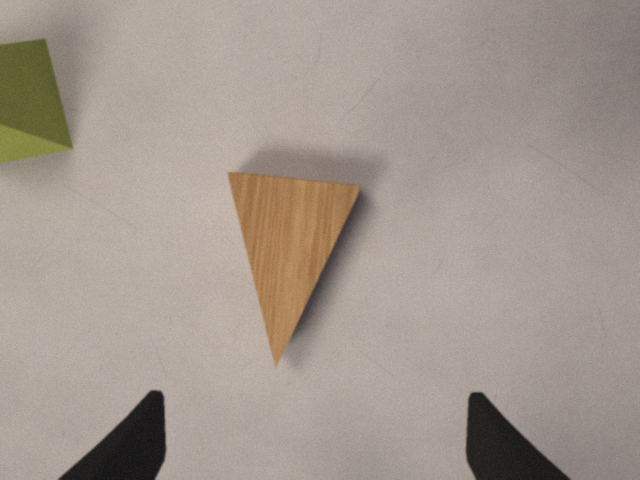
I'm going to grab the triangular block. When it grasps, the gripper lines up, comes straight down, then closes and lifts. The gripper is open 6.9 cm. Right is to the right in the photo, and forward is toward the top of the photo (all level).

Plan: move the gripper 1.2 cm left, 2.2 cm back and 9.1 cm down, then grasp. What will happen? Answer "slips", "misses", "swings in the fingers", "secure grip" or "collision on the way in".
secure grip

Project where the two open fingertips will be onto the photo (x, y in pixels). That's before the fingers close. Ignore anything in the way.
(204, 362) and (369, 363)

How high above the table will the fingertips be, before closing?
1.0 cm

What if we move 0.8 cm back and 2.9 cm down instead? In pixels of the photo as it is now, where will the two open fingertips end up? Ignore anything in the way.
(197, 400) and (436, 402)

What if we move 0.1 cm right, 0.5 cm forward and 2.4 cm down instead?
(194, 363) and (444, 365)

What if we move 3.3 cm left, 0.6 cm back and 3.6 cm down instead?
(93, 383) and (322, 384)

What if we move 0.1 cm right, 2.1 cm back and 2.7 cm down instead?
(201, 444) and (440, 445)

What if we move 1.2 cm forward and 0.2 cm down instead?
(165, 369) and (466, 370)
